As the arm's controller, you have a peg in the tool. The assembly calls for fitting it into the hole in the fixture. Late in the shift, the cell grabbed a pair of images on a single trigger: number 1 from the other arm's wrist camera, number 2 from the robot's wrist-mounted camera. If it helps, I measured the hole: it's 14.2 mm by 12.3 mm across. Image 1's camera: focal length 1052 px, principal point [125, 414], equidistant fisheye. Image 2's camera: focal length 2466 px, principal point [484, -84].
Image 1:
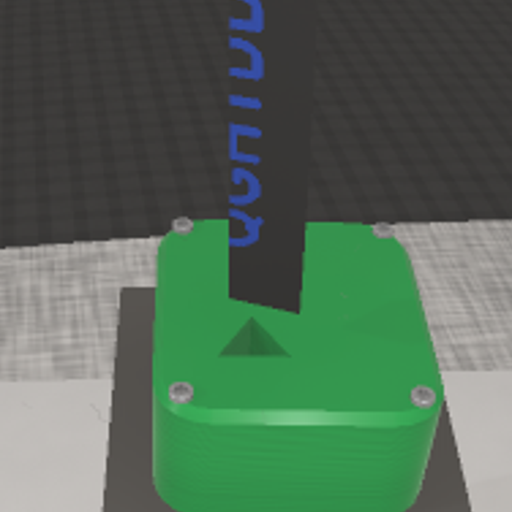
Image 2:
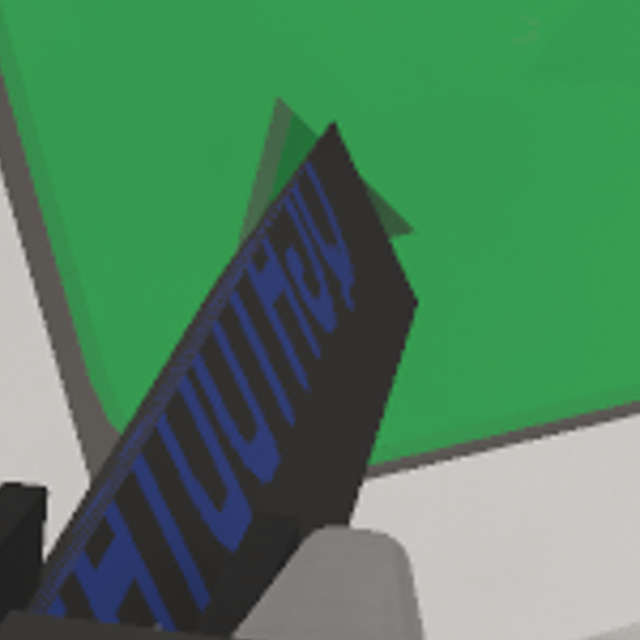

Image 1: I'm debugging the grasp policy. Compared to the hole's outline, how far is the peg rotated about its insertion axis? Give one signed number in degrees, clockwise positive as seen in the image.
20°
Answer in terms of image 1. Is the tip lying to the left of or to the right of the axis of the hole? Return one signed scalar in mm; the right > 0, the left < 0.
2.4
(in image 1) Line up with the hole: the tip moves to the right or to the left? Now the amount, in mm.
2.4 mm left
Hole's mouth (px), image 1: [253, 342]
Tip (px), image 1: [270, 293]
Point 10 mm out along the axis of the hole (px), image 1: [256, 302]
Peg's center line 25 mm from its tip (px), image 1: [275, 180]
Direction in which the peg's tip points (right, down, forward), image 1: [0.05, 0.71, 0.70]
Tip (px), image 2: [322, 233]
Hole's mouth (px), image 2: [307, 201]
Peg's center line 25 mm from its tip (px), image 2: [267, 345]
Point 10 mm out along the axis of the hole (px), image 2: [291, 236]
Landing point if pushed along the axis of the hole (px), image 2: [339, 192]
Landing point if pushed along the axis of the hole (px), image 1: [266, 342]
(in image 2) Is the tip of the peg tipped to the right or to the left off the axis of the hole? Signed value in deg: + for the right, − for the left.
1
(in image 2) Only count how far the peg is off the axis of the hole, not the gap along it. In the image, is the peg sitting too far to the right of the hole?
Yes
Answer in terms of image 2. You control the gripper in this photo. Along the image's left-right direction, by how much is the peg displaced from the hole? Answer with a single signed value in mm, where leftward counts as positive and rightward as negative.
-2.4 mm
